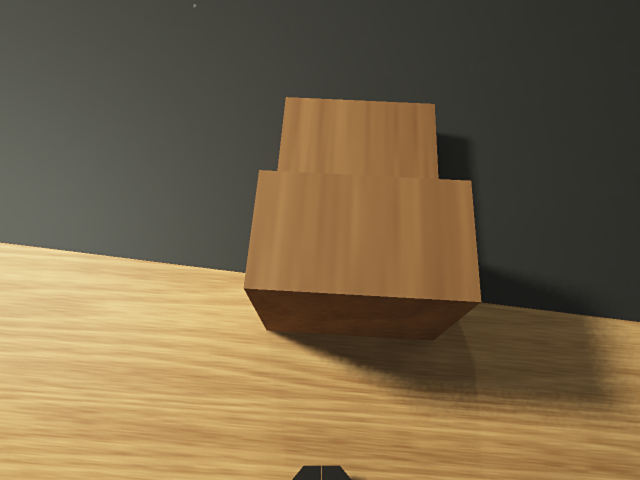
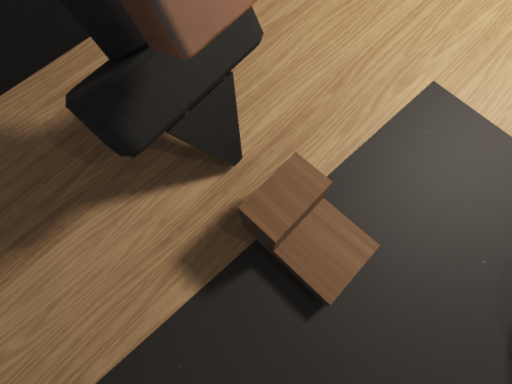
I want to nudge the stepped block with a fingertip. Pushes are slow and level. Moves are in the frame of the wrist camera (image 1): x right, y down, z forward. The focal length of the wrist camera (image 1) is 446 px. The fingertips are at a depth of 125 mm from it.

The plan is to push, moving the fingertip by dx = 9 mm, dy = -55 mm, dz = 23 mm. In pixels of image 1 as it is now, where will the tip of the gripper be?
[349, 271]

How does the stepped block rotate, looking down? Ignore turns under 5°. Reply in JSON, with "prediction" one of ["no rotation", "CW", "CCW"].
{"prediction": "no rotation"}
